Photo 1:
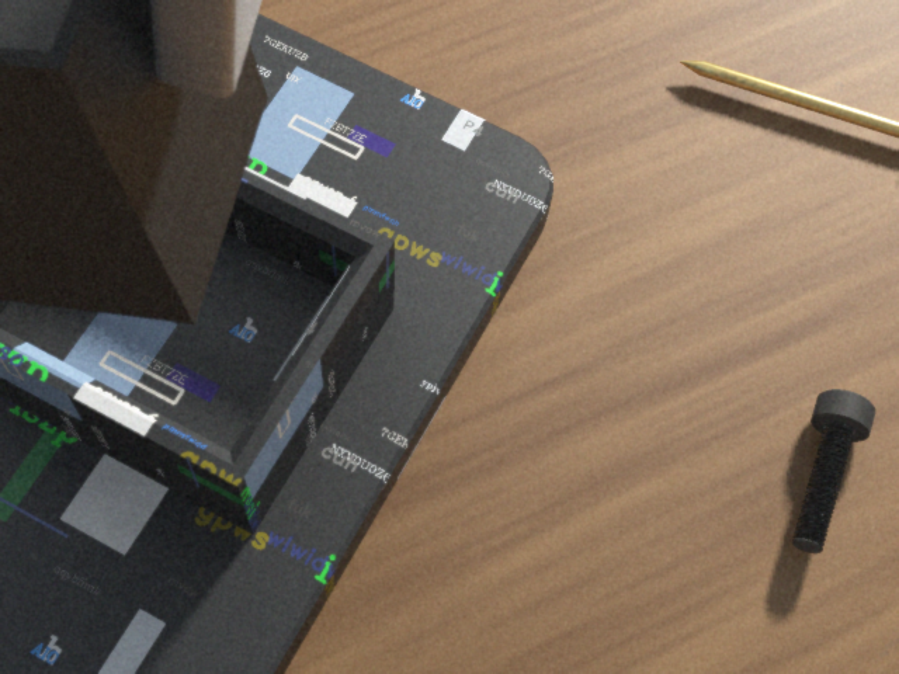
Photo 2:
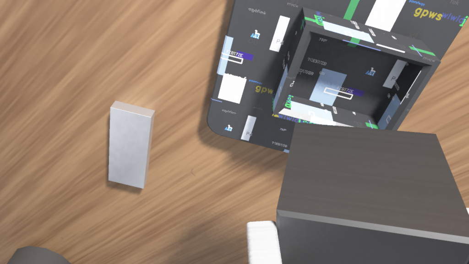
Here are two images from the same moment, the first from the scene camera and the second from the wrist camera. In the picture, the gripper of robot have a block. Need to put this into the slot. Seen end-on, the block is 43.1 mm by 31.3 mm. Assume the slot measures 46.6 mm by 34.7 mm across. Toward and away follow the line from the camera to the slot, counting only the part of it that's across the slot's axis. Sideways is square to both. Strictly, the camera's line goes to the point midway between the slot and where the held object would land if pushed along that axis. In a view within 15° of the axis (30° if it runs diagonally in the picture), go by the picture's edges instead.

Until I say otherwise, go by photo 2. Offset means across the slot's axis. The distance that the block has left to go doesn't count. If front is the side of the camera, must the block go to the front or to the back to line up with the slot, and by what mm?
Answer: To the front, 7.5 mm.
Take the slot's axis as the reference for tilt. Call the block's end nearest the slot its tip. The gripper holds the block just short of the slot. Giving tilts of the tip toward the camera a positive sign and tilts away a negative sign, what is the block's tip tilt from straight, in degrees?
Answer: -6°
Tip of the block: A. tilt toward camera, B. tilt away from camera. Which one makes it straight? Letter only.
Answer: A
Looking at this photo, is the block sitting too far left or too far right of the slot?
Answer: It's sitting too far left.
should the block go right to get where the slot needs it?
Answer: yes
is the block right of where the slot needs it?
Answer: no
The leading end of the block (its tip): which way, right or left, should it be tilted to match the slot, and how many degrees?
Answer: Left, 7°
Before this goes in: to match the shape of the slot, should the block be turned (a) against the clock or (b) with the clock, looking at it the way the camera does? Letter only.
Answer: b
